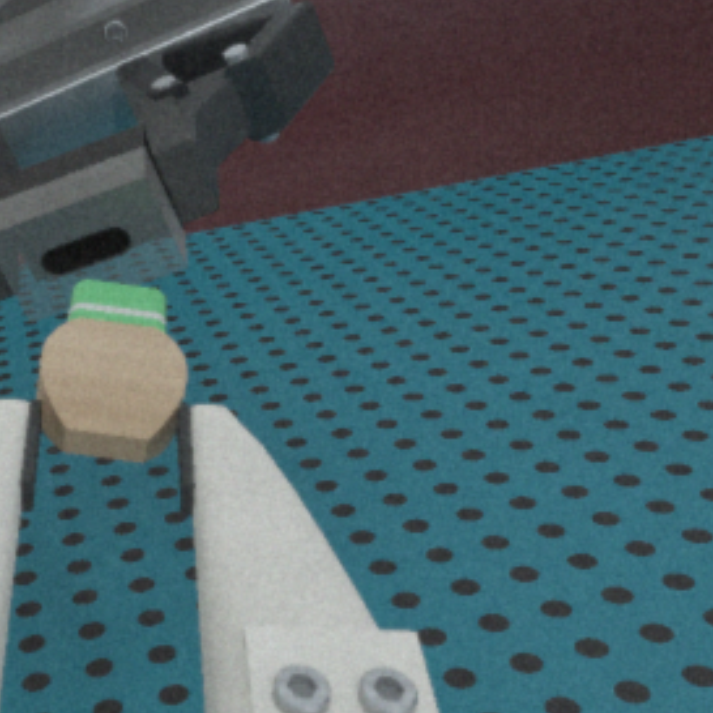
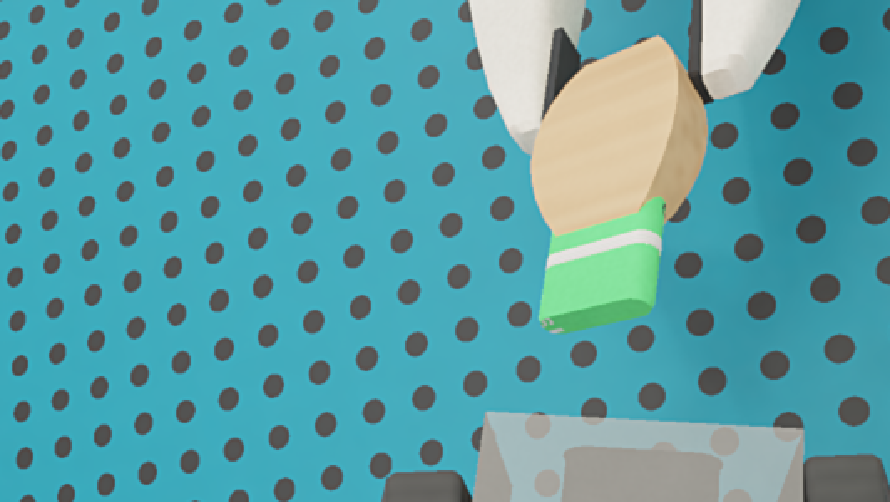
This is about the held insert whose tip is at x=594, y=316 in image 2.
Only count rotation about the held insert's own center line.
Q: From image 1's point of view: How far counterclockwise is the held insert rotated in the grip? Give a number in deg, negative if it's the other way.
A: -5.7
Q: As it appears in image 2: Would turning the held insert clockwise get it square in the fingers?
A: Yes
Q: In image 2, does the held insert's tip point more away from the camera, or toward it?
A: Toward
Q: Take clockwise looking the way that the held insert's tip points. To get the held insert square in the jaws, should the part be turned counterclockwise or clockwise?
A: Counterclockwise
